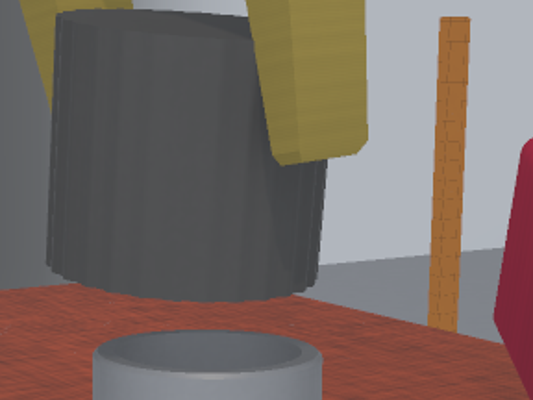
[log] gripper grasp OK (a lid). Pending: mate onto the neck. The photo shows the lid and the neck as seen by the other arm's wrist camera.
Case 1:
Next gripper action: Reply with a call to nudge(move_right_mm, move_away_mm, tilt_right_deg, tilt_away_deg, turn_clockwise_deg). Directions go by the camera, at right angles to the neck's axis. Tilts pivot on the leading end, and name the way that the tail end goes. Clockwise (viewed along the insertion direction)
nudge(2.8, -3.4, -3, 5, 0)
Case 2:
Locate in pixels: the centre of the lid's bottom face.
(181, 268)
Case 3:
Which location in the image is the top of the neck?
(207, 349)
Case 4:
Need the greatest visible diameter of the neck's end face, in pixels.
220 px
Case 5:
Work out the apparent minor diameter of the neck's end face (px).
44 px
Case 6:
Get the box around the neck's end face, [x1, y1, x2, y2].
[97, 329, 317, 373]
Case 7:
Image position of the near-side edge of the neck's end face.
(208, 373)
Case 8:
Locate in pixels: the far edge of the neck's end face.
(207, 329)
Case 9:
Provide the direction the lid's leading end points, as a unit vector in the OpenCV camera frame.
[-0.07, 0.95, 0.29]
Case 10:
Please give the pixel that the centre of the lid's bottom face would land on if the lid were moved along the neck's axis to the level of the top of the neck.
(181, 343)
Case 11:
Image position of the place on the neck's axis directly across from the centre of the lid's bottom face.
(208, 273)
